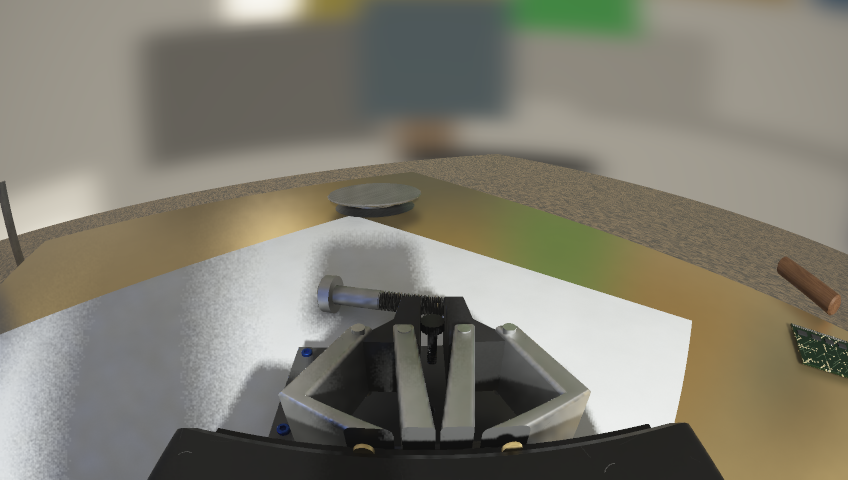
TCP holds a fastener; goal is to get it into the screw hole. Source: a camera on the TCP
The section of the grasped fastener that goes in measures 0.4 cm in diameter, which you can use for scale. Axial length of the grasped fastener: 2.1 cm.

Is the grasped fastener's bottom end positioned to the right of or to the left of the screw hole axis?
right
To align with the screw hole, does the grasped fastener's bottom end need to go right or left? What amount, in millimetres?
left, 1.3 mm
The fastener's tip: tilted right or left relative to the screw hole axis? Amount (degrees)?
0 deg
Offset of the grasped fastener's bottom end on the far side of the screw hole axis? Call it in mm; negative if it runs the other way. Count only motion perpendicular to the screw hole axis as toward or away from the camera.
+20.7
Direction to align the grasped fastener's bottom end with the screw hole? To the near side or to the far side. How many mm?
near side, 20.7 mm
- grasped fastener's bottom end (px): (431, 361)
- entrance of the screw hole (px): (428, 410)
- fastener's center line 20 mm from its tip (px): (432, 322)
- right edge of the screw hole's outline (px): (434, 410)
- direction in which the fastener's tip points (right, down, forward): [0.00, 0.93, 0.36]
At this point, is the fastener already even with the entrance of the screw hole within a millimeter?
no
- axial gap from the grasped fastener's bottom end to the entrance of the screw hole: 7.5 mm
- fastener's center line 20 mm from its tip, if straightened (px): (432, 322)
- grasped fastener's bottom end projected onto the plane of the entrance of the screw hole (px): (431, 375)
